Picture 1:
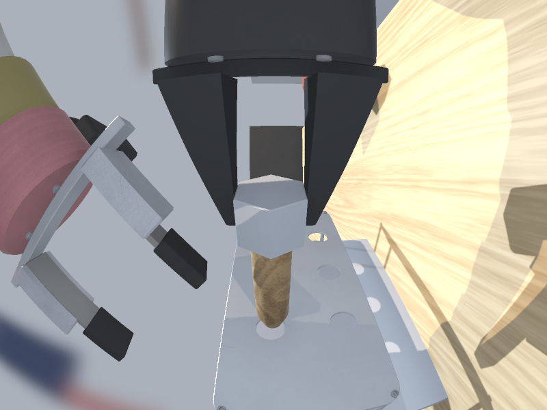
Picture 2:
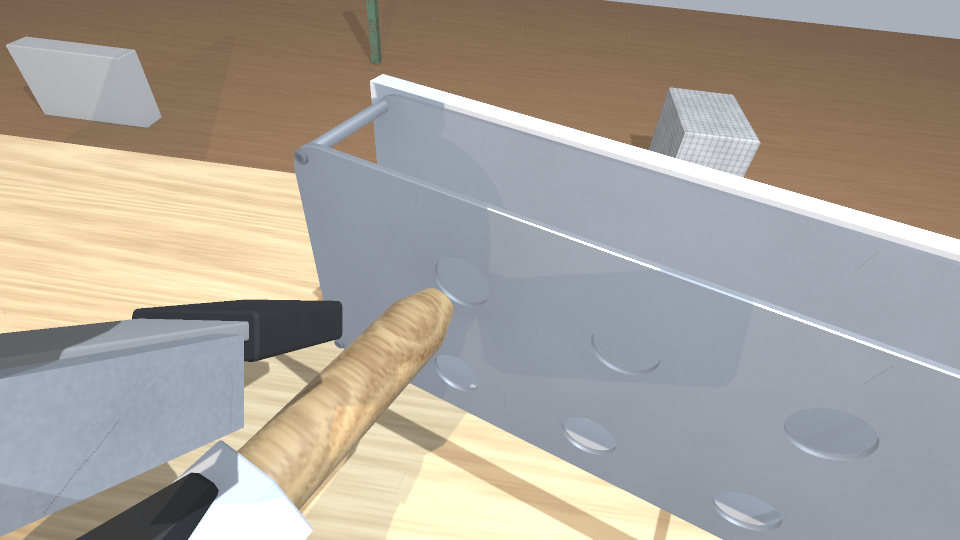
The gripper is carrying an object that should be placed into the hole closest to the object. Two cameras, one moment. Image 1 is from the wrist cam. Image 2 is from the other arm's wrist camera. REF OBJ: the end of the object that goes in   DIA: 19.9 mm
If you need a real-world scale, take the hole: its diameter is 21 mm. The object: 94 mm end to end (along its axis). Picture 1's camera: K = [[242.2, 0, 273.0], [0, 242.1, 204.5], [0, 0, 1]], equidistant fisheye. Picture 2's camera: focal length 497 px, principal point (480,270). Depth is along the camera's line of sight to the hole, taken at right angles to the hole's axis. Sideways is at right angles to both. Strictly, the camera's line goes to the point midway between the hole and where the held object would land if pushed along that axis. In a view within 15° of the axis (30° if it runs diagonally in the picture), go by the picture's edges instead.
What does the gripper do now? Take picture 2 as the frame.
Tilt the object's tail end 3.9 degrees to the right, pivoting on its tip. Shift the object 1.6 mm to the right and 2.0 mm toward the viewer. Then guide it straight in.

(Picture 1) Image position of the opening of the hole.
(270,327)

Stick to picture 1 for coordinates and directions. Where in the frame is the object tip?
(272,320)

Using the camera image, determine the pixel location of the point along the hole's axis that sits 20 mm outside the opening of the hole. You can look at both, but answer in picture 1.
(270,309)

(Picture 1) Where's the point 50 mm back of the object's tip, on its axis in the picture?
(271,268)

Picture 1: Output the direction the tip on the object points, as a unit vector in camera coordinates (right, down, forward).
[0.01, 0.86, 0.50]

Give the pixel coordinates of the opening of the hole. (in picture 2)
(461,282)

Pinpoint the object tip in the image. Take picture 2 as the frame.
(438,303)

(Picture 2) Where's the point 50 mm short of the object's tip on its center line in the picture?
(327,418)

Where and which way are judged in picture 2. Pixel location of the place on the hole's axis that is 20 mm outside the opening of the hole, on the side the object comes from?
(429,321)

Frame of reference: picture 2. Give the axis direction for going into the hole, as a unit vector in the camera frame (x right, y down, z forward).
[0.46, -0.59, 0.67]

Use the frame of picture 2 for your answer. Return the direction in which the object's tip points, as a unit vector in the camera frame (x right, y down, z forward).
[0.52, -0.55, 0.65]

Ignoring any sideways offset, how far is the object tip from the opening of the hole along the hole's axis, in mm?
11.0 mm

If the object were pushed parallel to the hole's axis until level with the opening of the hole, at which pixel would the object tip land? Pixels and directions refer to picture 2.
(454,282)

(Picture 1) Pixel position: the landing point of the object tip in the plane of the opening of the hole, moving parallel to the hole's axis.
(272,329)
